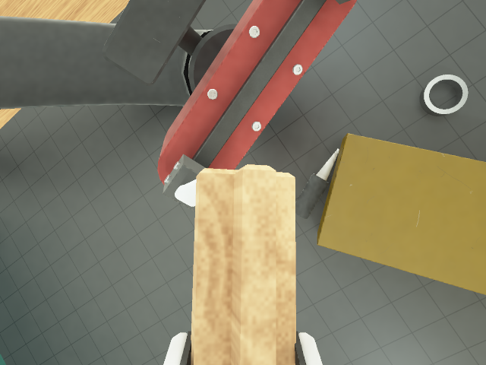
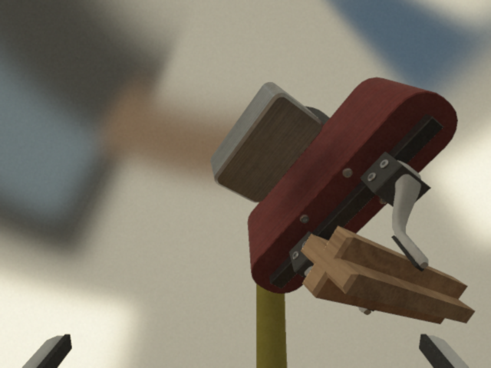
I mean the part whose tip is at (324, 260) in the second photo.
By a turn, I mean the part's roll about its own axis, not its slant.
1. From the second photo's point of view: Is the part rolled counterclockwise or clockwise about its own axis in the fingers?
counterclockwise
